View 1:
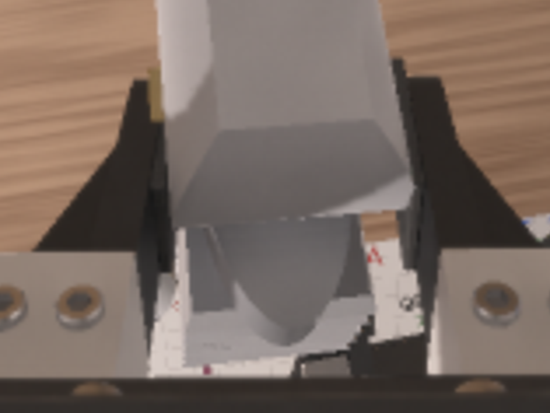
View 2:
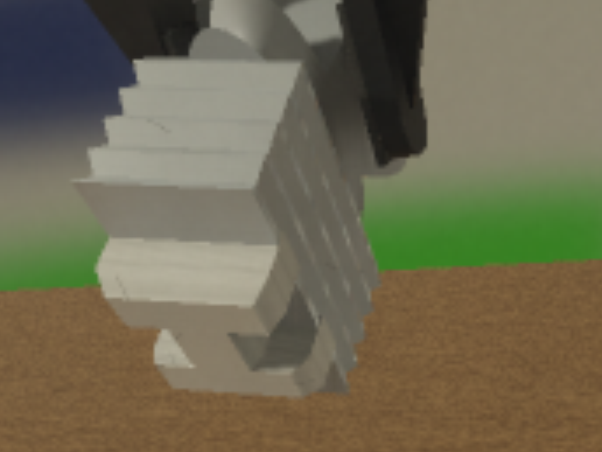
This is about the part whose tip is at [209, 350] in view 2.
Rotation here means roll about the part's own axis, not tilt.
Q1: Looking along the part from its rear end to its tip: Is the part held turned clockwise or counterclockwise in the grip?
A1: Counterclockwise
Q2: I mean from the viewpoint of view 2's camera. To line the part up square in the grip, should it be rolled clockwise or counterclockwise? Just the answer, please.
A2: Counterclockwise
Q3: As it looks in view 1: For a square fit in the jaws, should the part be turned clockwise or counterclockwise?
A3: Clockwise
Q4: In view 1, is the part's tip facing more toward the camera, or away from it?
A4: Away
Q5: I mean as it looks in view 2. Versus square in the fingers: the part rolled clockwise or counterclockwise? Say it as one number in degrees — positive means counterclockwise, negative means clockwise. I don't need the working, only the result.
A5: -7
